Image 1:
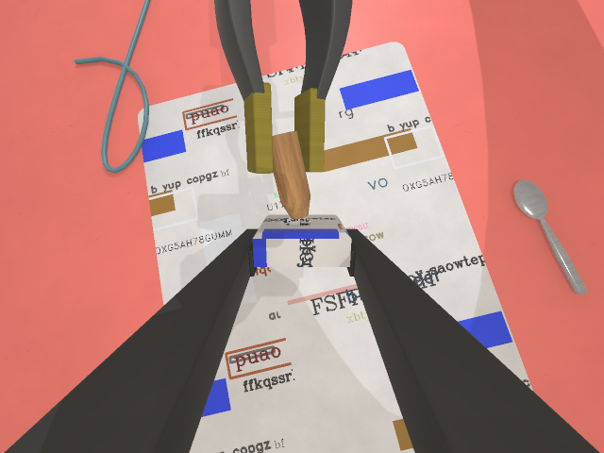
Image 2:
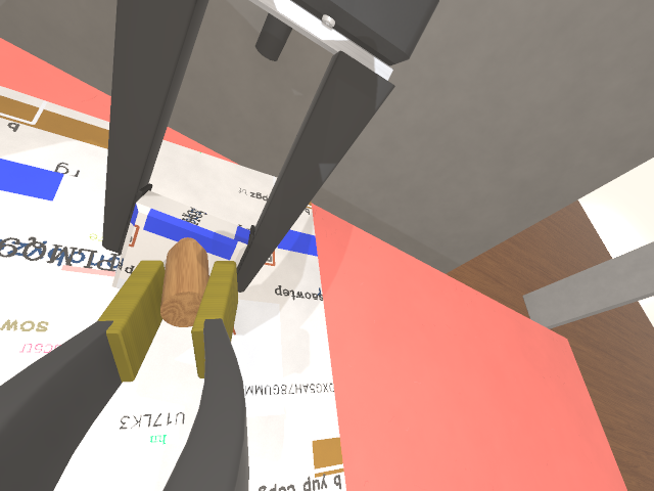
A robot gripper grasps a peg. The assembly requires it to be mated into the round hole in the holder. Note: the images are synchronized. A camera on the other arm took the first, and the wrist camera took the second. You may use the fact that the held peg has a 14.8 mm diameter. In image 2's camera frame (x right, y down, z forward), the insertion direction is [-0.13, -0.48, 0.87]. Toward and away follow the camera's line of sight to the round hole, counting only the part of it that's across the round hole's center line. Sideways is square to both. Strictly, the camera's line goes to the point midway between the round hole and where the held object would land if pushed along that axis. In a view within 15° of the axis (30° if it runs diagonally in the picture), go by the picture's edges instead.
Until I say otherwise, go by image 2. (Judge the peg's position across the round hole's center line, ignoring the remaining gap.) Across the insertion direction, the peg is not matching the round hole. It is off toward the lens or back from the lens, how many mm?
Toward the lens, 19 mm.

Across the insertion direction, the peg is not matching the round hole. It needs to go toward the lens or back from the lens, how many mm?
Back from the lens, 19 mm.

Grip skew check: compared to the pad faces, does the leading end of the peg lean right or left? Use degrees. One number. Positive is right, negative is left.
-12
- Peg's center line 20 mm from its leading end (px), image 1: (290, 175)
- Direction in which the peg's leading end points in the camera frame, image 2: [-0.33, -0.52, 0.79]
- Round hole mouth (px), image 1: (297, 221)
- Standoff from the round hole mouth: 7 mm
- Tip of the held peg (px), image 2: (188, 246)
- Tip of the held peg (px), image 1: (299, 216)
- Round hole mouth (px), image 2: (182, 273)

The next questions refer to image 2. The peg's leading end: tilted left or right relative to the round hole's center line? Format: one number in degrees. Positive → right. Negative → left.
-12
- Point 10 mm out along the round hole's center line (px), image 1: (297, 204)
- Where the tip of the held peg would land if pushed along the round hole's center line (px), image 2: (192, 238)
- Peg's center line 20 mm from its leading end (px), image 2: (187, 275)
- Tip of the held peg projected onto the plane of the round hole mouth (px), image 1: (299, 231)
